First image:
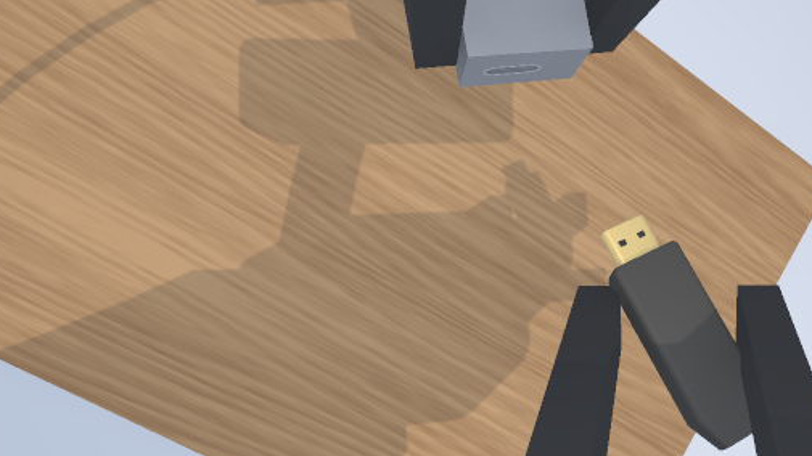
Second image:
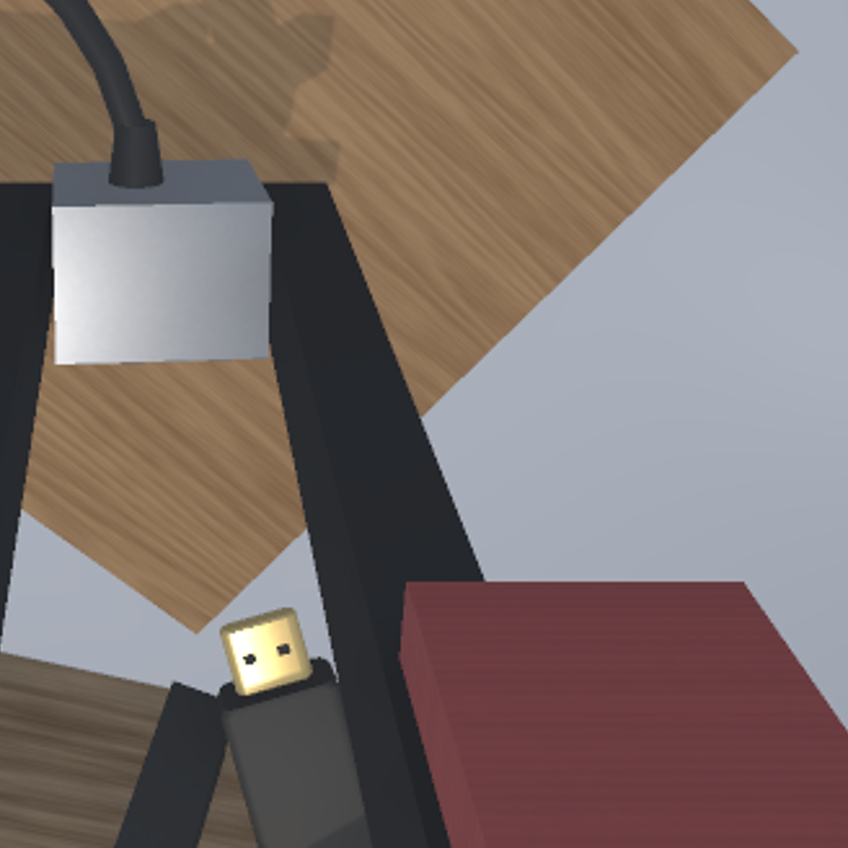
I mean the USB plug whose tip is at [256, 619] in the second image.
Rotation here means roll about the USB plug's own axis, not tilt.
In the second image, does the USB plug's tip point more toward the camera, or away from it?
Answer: toward
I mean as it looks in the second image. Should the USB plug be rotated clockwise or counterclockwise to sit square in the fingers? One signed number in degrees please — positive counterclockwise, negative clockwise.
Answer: -15.8
